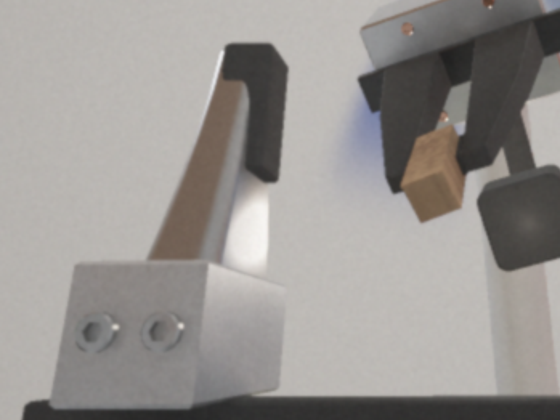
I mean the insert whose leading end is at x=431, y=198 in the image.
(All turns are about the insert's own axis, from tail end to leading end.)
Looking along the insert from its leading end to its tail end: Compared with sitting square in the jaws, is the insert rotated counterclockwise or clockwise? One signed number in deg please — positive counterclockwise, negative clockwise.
5
